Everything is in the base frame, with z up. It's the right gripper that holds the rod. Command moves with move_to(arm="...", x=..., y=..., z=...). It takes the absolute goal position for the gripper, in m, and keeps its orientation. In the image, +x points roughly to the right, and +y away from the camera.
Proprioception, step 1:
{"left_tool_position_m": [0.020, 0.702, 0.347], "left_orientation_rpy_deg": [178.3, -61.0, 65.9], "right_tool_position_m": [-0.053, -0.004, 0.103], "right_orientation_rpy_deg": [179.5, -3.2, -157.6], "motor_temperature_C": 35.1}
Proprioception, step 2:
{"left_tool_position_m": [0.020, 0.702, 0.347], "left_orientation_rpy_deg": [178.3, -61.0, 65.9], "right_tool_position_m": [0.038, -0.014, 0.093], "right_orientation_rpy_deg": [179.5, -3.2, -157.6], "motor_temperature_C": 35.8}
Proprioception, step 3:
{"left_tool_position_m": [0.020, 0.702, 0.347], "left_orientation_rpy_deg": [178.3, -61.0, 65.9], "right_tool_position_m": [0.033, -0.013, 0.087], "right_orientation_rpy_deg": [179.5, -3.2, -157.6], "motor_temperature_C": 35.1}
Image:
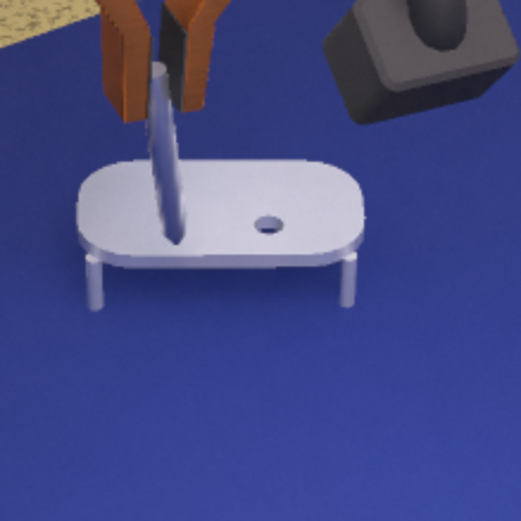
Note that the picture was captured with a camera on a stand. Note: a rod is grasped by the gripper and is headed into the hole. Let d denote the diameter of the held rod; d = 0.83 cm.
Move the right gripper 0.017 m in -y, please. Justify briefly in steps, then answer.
Now at [0.033, -0.013, 0.087]
Move by [0.000, -0.017, 0.000]
x: 0.033 + 0.000 = 0.033
y: -0.013 - 0.017 = -0.030
z: 0.087 + 0.000 = 0.087
=> move_to(arm="right", x=0.033, y=-0.030, z=0.087)
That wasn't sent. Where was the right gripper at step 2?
[0.038, -0.014, 0.093]
